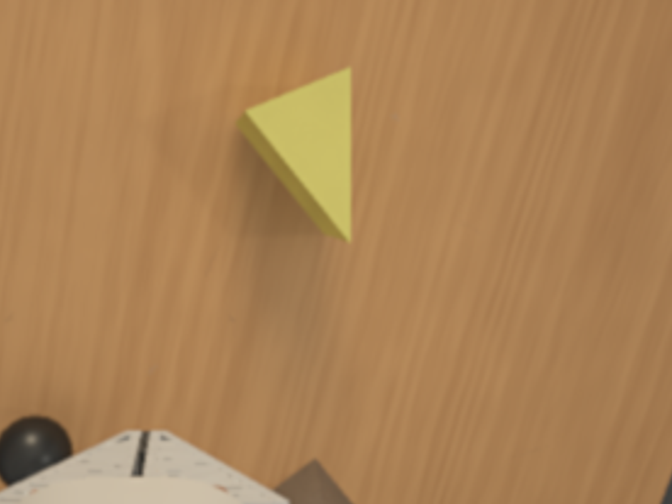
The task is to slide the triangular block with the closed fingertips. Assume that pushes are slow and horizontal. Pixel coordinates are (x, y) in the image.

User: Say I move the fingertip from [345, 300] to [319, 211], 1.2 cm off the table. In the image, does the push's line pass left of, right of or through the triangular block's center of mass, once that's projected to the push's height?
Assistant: Through it

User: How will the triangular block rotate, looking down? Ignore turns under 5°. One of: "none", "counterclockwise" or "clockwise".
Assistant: none
